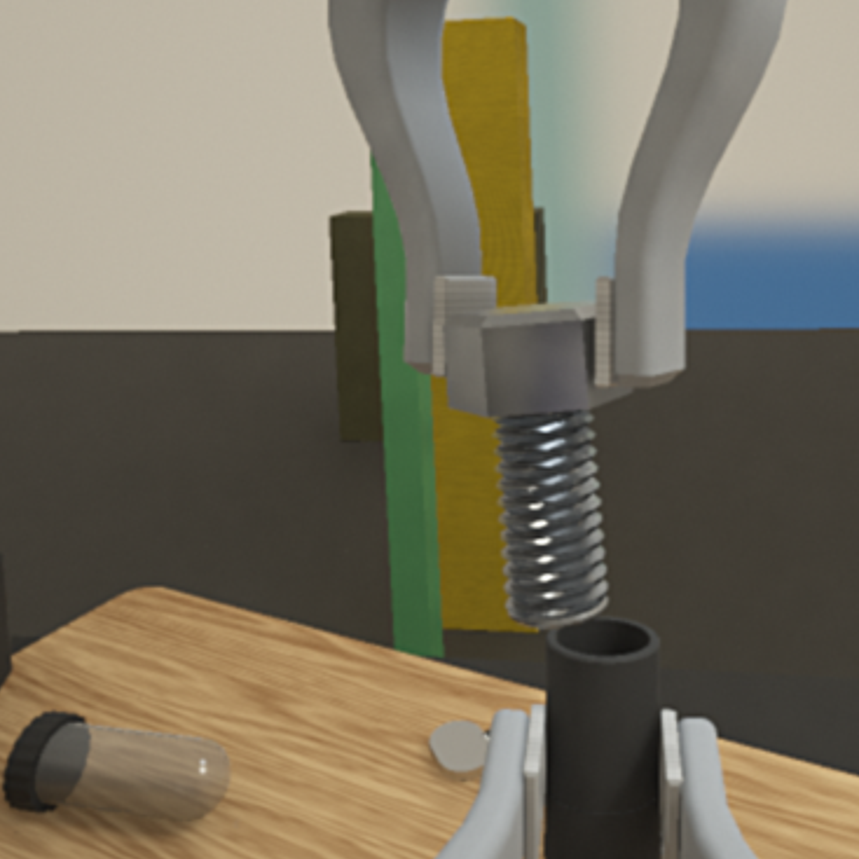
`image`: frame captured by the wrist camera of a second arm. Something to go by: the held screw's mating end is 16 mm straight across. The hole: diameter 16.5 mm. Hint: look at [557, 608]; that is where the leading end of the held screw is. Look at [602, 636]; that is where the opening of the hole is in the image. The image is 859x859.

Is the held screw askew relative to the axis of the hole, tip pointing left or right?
Right

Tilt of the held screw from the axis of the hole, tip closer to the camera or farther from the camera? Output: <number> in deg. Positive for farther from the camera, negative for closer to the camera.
2

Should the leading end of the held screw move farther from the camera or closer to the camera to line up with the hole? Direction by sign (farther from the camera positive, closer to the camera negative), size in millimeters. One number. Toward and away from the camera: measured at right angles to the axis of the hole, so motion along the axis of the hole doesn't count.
19.0
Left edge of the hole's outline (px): [555, 635]
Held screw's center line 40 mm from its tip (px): [536, 344]
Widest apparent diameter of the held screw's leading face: 95 px
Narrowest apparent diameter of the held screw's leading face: 36 px
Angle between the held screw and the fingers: 6°
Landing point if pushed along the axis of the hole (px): [557, 684]
